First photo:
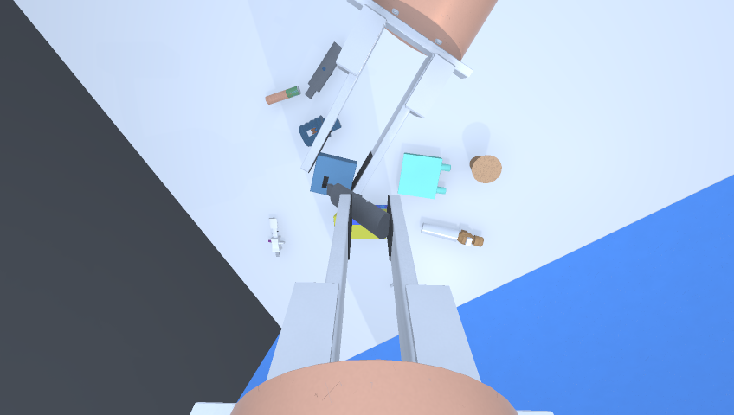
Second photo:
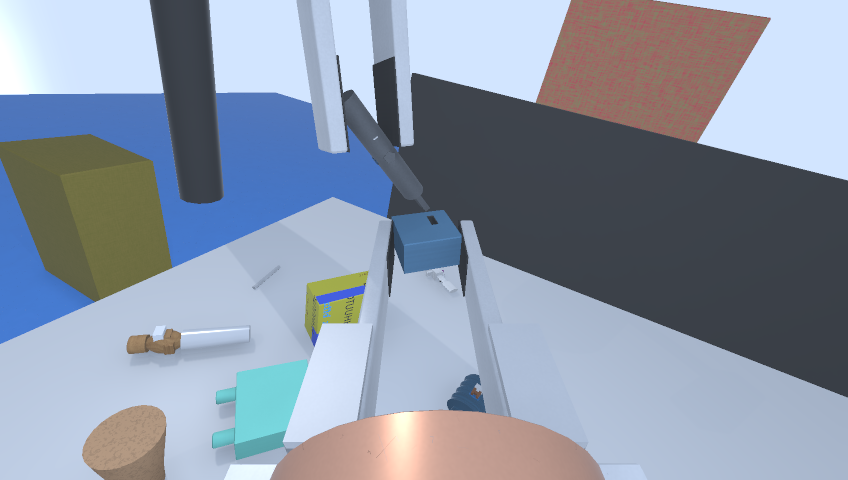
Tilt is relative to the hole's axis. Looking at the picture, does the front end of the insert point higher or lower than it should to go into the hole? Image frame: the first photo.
higher
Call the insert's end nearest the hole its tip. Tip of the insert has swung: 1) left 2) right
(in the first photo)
1
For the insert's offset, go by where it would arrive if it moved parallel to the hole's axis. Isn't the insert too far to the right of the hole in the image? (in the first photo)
Yes
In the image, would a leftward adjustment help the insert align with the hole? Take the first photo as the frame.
Yes
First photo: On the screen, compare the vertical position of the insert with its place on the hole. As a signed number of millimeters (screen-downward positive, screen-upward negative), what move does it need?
-3.4 mm
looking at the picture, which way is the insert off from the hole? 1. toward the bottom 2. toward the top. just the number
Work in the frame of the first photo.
1
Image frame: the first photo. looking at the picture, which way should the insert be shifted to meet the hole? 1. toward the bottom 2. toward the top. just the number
2
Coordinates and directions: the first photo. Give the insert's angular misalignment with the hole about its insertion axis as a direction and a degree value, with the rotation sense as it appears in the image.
anticlockwise 9.3 deg
